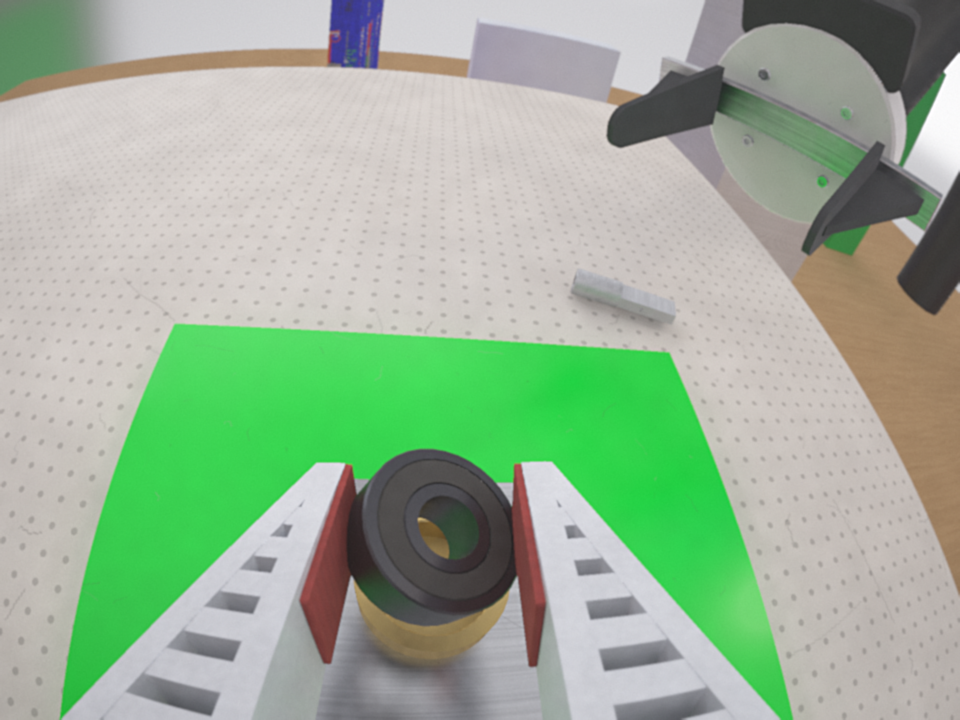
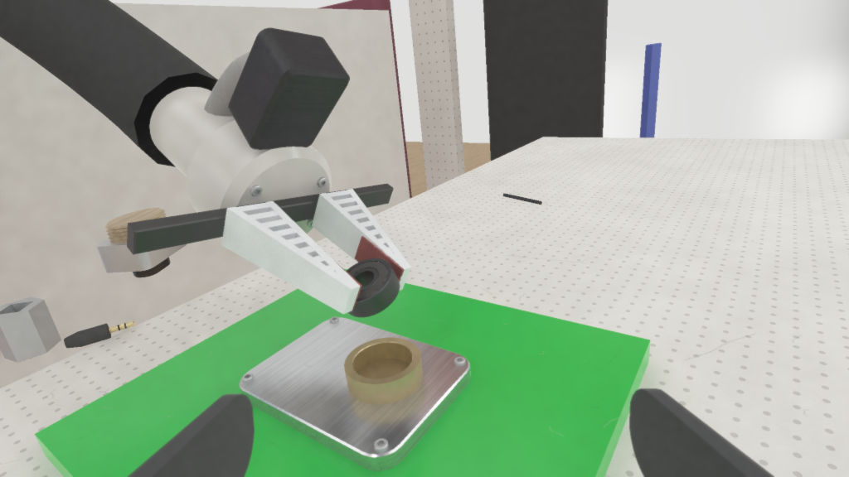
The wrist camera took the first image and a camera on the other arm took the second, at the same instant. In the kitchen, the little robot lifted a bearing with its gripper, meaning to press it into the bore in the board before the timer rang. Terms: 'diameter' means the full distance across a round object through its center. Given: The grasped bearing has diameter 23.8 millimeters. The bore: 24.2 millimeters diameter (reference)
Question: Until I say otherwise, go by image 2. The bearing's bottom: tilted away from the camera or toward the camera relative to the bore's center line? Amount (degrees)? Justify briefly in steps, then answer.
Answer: Bottom at [372, 294]
10 mm back along its center line: [361, 276]
If it were straight, that would be at [368, 271]
The difference has a component of 2.6 px toward the camera
At about 1.06 px/mm, that's 2.6 / 1.06 = 2.5 mm
Its upper end leans asin(2.5 / 10) = 14° that way, so its bottom points away from the camera
=> away, 14°

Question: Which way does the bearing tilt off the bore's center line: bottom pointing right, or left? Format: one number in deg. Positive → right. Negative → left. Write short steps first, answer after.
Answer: Bottom at [372, 294]
10 mm back along its center line: [361, 276]
If it were straight, that would be at [368, 271]
The difference has a component of 7.5 px left
At about 2.61 px/mm, that's 7.5 / 2.61 = 2.9 mm
Its upper end leans asin(2.9 / 10) = 17° that way, so its bottom points right
=> 17

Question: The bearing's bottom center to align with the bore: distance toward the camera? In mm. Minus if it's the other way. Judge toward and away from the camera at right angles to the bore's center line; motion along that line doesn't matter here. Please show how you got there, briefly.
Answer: Image 2: bottom at [372, 294], bore at [382, 359]
Image 1: bottom at [421, 546], bore at [432, 575]
Let g be the gap along the axis, d the offset away from image 2's camera, and s the offset to the right in image 2
s ≈ -0.2 mm
In image 2 it looks 25.4 mm out along the axis: 0.82 g + 0.57 d = 25.4
In image 1 it looks 3.7 mm out along the axis: 0.32 g - 0.83 d + 0.46 s = 3.7
Solving: g = 26.9 mm, d = 5.8 mm
=> 5.8
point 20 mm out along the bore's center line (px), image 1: [442, 537]
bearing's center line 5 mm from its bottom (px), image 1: [437, 535]
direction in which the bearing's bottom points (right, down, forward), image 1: [-0.52, 0.59, 0.62]
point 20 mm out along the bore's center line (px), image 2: [375, 316]
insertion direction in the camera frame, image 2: [0.10, 0.93, 0.35]
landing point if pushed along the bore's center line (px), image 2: [380, 351]
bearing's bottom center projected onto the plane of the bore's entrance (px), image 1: [412, 595]
